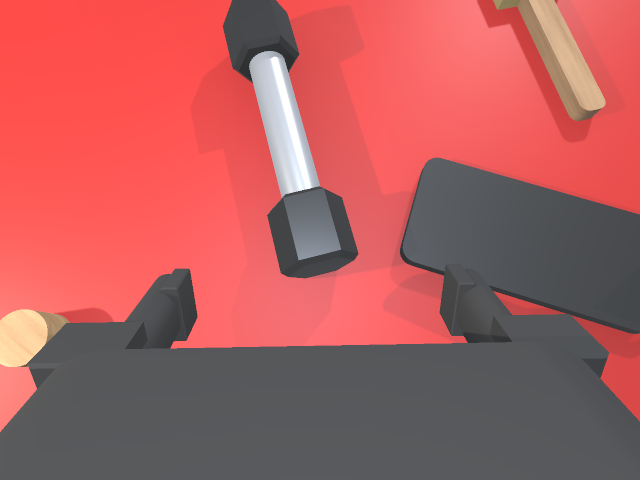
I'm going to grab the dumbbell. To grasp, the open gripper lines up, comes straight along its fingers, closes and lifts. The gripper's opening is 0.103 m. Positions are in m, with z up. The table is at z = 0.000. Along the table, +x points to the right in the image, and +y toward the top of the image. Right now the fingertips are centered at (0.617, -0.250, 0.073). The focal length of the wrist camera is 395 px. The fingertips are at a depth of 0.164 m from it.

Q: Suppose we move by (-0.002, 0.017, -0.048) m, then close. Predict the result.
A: It slips out of the fingers as they lift.

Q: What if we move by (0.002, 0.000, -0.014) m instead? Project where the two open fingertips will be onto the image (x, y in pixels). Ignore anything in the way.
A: (209, 297) and (437, 293)

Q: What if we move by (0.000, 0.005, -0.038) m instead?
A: (217, 294) and (419, 291)

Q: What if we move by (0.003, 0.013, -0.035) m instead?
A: (223, 278) and (424, 275)

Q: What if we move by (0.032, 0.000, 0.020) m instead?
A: (264, 284) and (545, 280)
